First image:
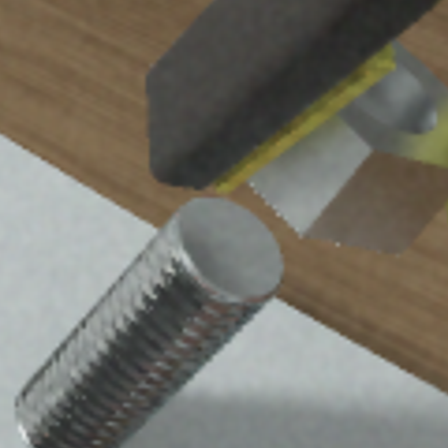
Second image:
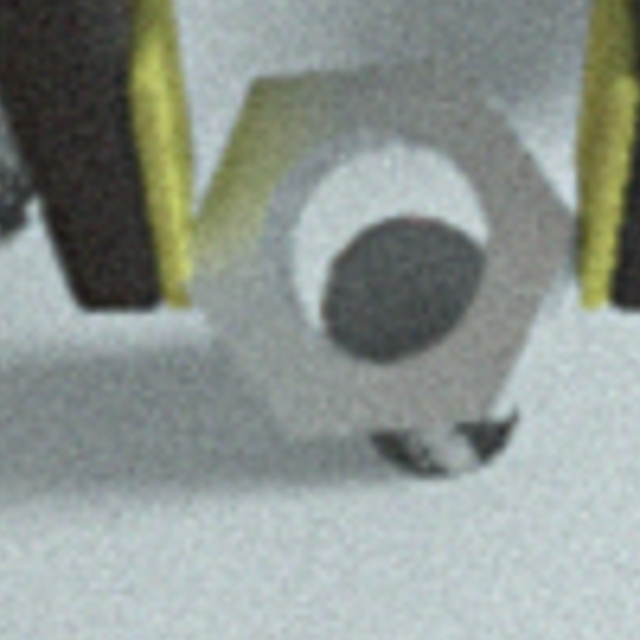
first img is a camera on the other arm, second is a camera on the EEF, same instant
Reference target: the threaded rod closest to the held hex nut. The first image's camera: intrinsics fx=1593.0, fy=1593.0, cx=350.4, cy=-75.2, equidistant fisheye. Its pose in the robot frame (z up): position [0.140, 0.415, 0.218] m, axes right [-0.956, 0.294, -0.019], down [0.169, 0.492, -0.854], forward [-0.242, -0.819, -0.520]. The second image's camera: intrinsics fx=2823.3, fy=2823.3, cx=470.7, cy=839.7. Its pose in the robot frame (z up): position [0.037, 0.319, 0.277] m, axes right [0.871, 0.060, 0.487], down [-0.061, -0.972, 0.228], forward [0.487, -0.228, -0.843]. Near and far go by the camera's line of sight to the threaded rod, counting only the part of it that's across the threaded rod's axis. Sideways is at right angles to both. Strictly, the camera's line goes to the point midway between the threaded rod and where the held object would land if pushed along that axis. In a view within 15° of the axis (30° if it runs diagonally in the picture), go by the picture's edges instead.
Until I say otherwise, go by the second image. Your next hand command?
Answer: Swing the held hex nut's rear end 4° right and 10° toward the top of the picture, pivoting on its leading end. Then guide it straight on.
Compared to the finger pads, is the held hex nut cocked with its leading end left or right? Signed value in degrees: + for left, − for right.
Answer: -8
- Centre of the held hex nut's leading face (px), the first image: [308, 166]
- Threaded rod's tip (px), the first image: [231, 246]
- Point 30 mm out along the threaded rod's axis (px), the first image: [423, 37]
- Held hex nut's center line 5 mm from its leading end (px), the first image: [341, 125]
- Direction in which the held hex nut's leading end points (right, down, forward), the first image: [-0.56, 0.75, 0.34]
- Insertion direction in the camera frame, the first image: [-0.55, 0.67, 0.50]
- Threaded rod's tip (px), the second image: [412, 306]
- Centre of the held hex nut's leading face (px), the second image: [398, 258]
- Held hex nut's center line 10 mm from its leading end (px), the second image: [373, 249]
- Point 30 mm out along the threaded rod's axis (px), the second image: [379, 184]
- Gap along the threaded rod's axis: 13 mm
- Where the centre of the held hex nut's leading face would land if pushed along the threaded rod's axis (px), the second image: [411, 304]
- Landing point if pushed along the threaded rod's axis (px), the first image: [232, 247]
